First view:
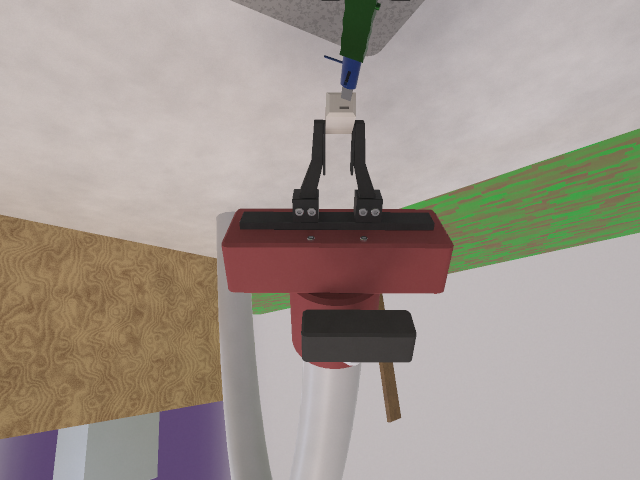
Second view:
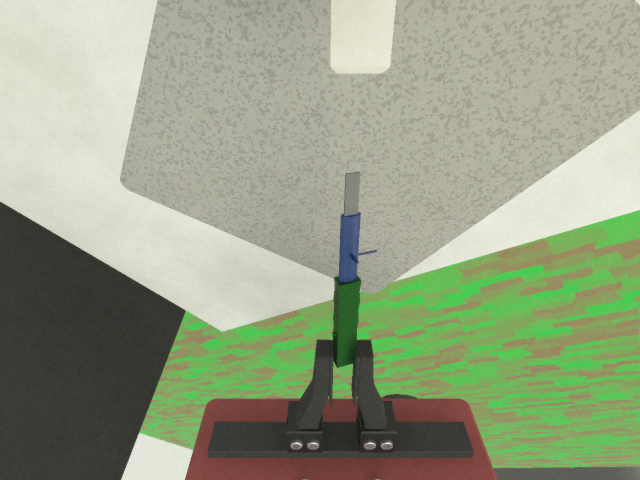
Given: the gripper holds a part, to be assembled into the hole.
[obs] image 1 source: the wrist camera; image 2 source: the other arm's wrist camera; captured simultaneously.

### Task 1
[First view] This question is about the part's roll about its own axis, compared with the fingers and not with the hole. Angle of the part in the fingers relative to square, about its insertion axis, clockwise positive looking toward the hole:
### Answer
+19°
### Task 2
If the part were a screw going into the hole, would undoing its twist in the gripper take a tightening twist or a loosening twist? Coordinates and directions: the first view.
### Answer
It would take a loosening twist of 19 degrees.
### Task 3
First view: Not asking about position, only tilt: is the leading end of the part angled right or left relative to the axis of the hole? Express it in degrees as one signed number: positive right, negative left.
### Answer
0
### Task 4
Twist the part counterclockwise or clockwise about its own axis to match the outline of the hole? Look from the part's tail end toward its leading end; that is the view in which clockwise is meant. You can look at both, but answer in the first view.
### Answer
Counterclockwise
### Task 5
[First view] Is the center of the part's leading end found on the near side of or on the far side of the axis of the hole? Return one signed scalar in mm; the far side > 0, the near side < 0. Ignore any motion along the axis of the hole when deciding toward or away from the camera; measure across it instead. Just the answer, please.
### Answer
-6
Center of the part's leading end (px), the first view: x=345, y=98
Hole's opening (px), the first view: x=344, y=107
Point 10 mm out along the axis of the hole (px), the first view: x=345, y=100
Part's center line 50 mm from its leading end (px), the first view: x=356, y=37
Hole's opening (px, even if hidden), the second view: x=352, y=72
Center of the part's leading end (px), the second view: x=352, y=172
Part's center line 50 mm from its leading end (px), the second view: x=346, y=297
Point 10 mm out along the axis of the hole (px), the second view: x=351, y=108
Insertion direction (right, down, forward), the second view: [0.00, -0.85, -0.53]
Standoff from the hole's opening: 27 mm
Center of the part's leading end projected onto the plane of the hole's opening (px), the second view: x=357, y=75
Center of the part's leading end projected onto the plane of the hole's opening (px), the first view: x=342, y=119
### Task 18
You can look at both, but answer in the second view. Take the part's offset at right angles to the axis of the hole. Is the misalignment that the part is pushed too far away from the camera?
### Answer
No
